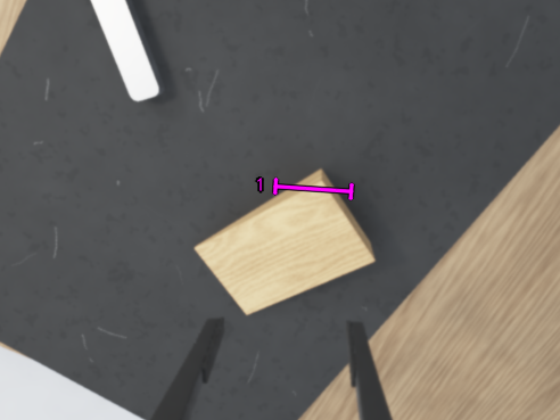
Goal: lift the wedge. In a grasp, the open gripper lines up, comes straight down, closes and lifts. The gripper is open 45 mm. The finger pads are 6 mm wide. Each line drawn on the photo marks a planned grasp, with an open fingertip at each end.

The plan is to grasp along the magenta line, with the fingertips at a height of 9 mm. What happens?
It slips out as the fingers close.
